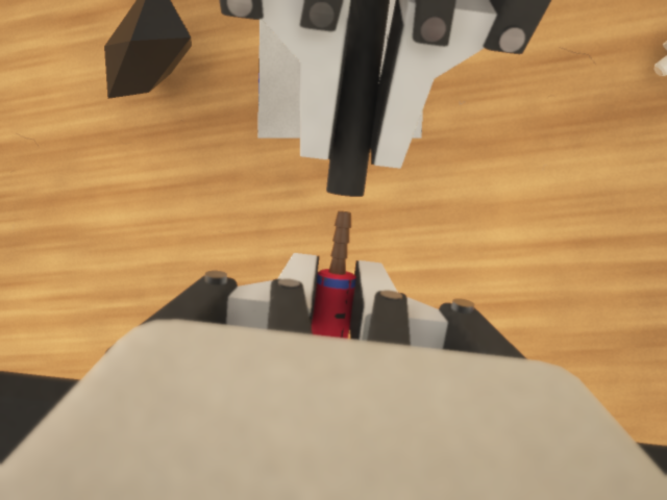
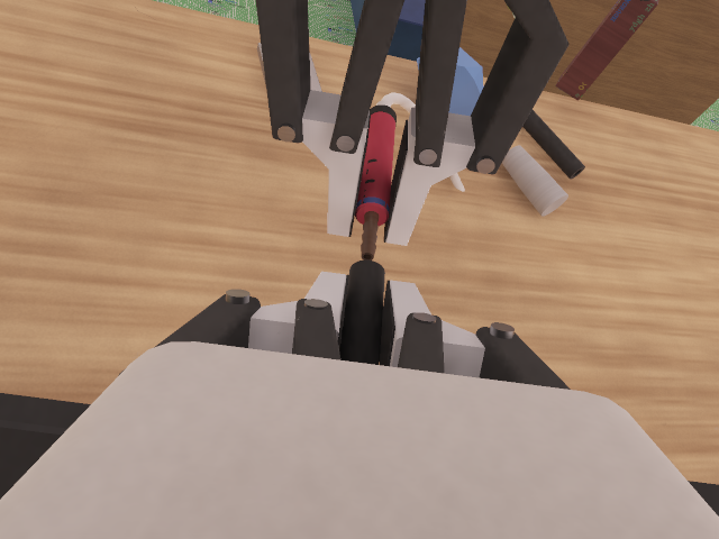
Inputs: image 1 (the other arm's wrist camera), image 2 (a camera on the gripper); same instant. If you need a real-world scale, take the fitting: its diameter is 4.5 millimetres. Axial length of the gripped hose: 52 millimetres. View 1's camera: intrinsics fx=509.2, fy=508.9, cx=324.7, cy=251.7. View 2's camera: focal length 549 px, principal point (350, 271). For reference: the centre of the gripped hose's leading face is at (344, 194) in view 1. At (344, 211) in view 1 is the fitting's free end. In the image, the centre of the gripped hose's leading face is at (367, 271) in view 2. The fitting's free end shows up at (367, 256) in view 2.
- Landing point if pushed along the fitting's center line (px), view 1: (342, 211)
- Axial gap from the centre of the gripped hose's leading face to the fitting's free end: 4.4 mm
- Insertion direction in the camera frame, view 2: [0.10, -0.77, 0.63]
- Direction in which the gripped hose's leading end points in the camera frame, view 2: [0.09, -0.73, 0.67]
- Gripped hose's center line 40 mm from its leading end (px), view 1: (365, 24)
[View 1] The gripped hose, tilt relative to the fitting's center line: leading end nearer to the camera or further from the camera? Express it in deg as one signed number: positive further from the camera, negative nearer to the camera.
+3
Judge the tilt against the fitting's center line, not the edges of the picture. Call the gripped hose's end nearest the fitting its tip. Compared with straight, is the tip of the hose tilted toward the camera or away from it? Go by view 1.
The tip is tilted 3° away from the camera.
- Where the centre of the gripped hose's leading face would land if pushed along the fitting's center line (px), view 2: (368, 259)
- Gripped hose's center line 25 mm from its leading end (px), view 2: (360, 348)
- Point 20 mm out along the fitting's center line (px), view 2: (361, 316)
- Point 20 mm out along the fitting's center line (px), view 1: (354, 130)
